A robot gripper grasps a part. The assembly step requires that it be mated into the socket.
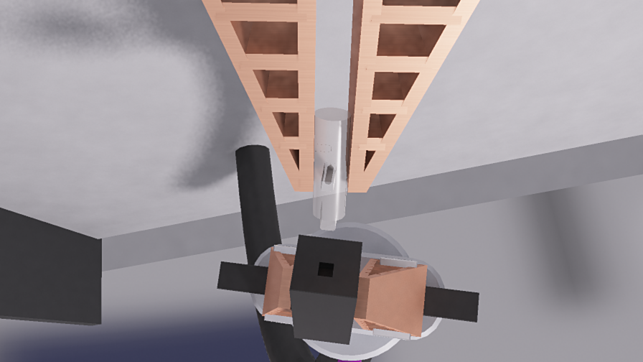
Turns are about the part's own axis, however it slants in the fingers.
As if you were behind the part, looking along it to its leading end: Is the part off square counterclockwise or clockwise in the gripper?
clockwise
